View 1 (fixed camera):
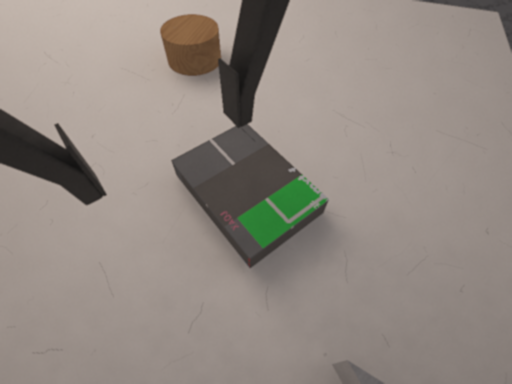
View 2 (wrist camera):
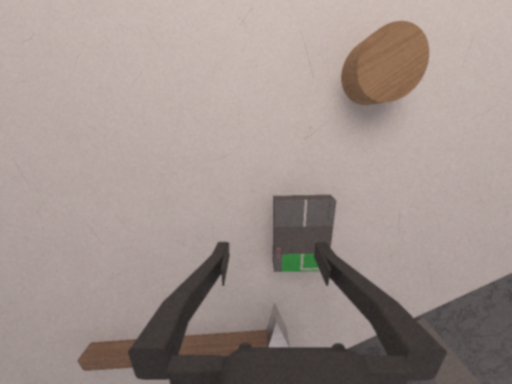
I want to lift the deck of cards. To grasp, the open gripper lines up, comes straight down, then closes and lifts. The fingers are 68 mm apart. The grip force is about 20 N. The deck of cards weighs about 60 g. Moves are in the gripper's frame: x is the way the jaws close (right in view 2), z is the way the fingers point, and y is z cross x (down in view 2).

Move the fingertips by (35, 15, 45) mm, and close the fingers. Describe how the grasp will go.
It's held firmly, and lifts cleanly.
